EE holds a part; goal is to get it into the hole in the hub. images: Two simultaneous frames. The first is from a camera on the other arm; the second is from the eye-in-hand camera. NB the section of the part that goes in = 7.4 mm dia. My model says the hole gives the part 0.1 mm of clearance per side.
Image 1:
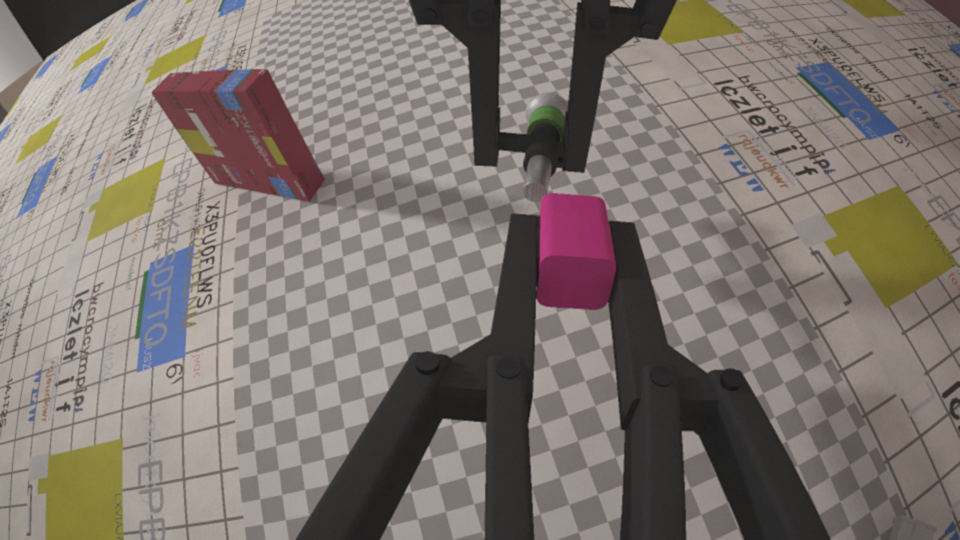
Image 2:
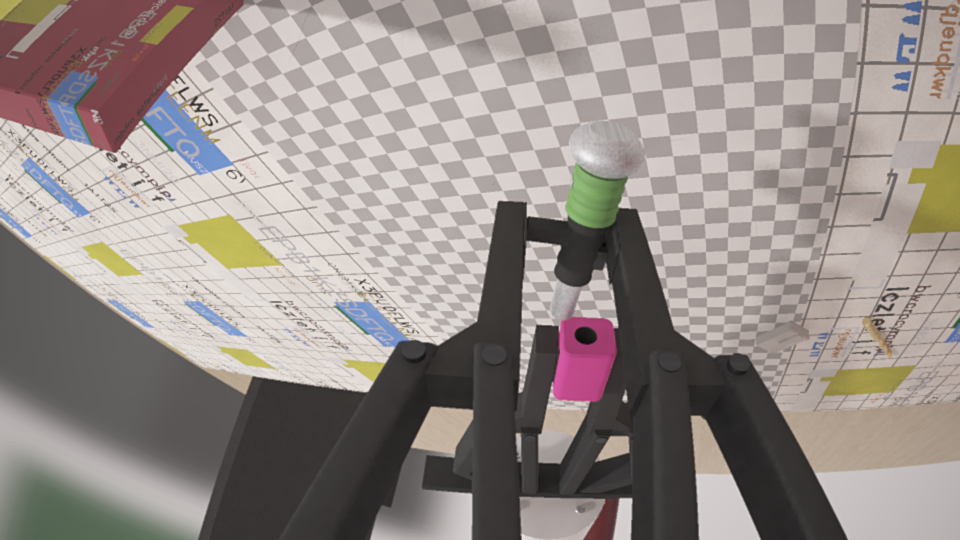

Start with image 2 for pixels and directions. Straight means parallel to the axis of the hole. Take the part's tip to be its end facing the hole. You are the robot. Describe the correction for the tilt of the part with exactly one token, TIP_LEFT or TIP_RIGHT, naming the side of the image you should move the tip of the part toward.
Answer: TIP_RIGHT
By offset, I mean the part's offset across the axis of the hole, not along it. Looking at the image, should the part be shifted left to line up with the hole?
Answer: No
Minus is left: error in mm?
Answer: -9 mm
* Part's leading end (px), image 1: [535, 192]
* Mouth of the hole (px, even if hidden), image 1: [567, 218]
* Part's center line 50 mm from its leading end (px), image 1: [547, 121]
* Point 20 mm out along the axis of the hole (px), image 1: [565, 179]
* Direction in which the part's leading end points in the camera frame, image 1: [-0.18, 0.66, -0.73]
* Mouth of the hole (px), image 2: [585, 335]
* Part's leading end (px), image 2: [561, 311]
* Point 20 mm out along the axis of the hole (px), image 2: [596, 292]
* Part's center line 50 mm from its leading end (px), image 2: [601, 171]
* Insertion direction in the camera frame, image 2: [0.00, 0.73, 0.69]
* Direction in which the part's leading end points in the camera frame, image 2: [-0.08, 0.72, 0.69]
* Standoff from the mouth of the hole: 11 mm
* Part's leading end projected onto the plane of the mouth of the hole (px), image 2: [557, 334]
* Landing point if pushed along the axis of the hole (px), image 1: [534, 214]
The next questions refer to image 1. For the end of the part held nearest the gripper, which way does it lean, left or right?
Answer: right
